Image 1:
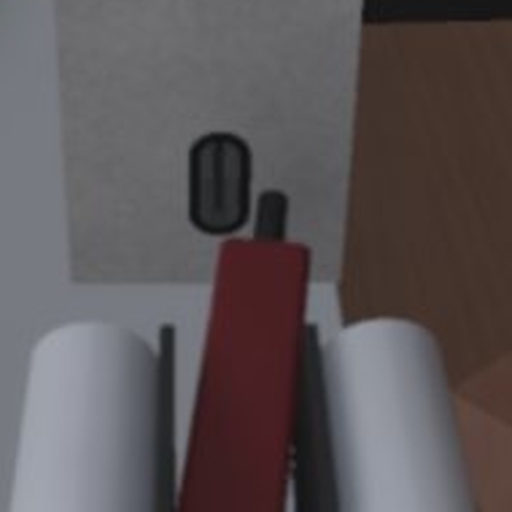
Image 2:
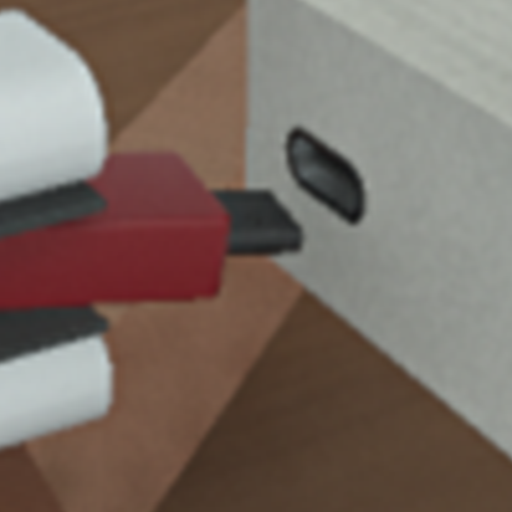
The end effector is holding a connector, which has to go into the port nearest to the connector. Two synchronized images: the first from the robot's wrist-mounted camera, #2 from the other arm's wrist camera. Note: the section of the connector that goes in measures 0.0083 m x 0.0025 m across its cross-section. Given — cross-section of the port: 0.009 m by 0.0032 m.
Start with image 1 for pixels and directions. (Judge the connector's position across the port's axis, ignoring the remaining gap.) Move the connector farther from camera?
No

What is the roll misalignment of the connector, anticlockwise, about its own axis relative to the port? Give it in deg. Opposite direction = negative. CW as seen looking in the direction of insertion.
0

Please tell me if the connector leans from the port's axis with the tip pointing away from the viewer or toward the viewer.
Toward

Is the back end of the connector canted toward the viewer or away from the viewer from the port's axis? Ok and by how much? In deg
10° away

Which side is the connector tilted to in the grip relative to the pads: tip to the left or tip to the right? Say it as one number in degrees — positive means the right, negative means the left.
8
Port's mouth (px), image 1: (219, 185)
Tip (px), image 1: (272, 220)
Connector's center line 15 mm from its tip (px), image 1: (253, 367)
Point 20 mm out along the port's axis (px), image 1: (225, 351)
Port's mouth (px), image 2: (324, 174)
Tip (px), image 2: (284, 220)
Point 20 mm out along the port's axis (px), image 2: (89, 238)
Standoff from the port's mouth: 0.002 m
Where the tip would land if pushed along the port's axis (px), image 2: (307, 213)
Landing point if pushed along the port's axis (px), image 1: (270, 204)

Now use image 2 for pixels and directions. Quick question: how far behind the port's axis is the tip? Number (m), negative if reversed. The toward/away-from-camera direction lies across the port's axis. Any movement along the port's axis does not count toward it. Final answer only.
0.004
